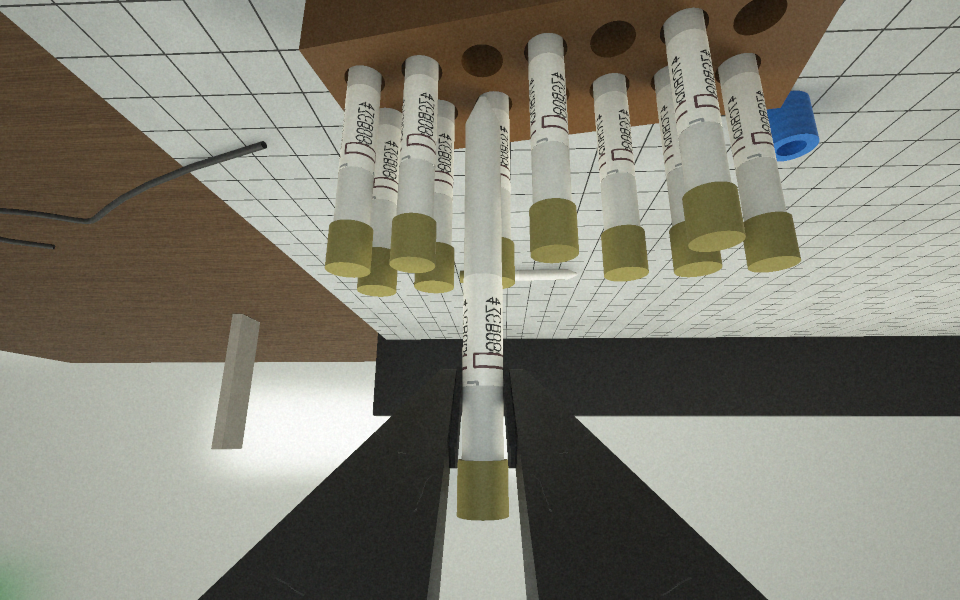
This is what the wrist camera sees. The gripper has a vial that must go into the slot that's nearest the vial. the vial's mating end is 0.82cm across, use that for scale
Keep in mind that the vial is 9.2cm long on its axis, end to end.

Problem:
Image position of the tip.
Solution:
(482, 99)
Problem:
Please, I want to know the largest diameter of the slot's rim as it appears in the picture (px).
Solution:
42
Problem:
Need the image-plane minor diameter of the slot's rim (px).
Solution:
33
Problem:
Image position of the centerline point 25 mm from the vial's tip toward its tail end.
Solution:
(482, 192)
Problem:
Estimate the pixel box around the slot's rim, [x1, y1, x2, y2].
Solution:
[461, 44, 502, 77]
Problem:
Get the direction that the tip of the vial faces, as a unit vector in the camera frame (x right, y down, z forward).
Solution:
[0.00, -0.96, 0.26]
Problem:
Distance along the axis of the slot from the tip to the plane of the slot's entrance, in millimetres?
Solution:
8.9 mm
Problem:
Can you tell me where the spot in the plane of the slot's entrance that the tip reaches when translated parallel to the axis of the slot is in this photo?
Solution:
(482, 69)
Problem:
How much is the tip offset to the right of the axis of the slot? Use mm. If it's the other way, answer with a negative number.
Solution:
+0.2
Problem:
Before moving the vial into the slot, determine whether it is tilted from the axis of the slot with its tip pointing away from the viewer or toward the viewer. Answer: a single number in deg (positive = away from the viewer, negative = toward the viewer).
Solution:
-1
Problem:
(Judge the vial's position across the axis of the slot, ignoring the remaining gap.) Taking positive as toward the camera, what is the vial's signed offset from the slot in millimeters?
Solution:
-2.4 mm
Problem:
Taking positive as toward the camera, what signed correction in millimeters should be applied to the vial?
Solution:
+2.4 mm
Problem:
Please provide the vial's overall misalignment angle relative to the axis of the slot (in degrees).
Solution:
1
